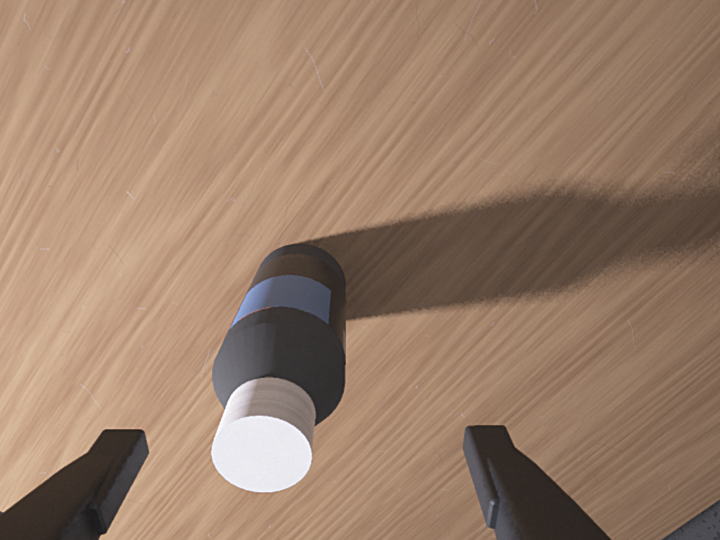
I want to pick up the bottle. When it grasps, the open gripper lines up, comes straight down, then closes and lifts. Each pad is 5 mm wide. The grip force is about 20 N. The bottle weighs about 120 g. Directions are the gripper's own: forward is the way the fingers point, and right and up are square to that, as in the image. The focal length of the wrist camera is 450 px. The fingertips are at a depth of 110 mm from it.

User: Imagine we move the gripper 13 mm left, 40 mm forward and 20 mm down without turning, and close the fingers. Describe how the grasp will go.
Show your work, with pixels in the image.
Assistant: Open fingertips: (166, 401) and (392, 399)
Their height above the table: 87 mm
Way in: clear.
The fingers overlap it by 28 mm from their tips.
Width at the pads: 37 mm
Once gripped, the pads press on it about 30° from head-on.
Weight: about 120 g
Center of mass: (289, 335), 3 mm horizontally from the middle of where it's gripped
The pads can hold that.
Answer: It's held firmly, and lifts cleanly.
